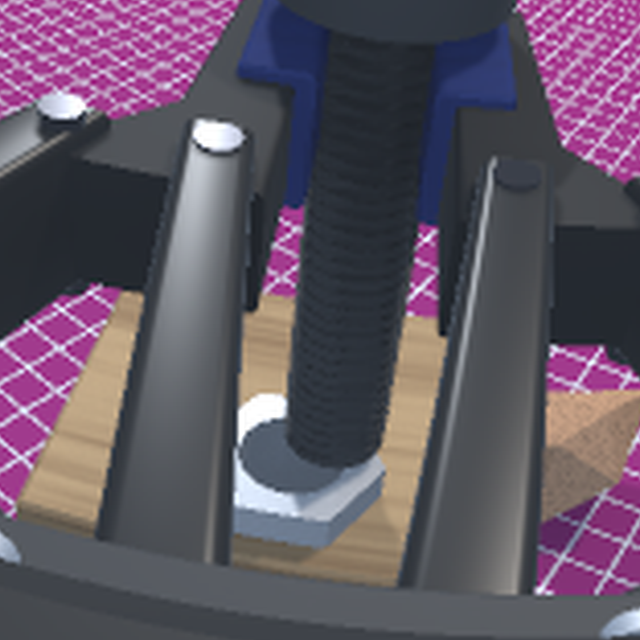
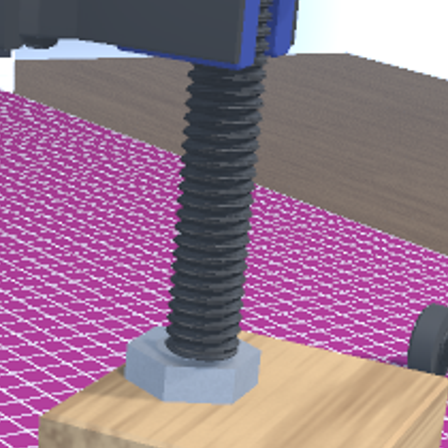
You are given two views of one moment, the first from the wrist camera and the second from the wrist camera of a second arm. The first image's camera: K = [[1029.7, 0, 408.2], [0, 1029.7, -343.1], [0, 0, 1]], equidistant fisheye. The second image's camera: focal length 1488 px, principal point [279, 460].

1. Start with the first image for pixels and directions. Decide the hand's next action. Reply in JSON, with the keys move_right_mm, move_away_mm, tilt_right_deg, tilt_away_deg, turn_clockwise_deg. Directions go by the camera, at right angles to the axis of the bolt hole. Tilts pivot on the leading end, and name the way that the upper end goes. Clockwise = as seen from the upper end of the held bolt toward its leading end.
{"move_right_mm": -6.0, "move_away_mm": -3.7, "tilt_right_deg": 0, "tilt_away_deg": 0, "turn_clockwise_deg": 0}
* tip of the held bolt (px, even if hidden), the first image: [333, 435]
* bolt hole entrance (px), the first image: [292, 454]
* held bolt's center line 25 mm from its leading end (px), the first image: [347, 331]
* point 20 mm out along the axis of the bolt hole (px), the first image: [300, 375]
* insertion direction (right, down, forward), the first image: [-0.12, 0.99, 0.12]
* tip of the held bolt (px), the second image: [201, 349]
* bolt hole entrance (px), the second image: [194, 346]
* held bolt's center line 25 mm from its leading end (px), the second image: [212, 234]
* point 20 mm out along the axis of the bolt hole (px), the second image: [202, 257]
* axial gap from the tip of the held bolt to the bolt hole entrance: 2.1 mm
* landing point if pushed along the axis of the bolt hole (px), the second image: [200, 358]
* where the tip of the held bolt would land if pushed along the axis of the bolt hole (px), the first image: [332, 442]
